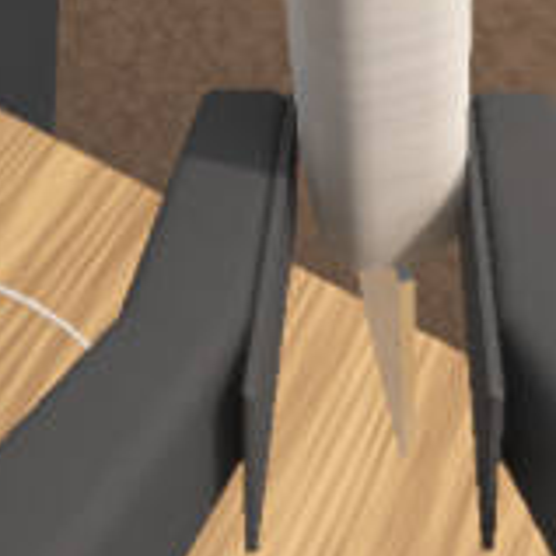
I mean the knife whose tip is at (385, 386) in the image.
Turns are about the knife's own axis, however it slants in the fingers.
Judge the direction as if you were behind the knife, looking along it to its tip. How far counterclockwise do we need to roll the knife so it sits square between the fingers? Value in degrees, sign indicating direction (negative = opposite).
-15

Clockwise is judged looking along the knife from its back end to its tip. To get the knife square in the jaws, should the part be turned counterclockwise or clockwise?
clockwise

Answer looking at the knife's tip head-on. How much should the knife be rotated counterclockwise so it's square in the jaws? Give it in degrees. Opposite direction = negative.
15

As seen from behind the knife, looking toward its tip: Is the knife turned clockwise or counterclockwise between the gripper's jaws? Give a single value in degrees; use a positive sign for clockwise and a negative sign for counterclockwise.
-15
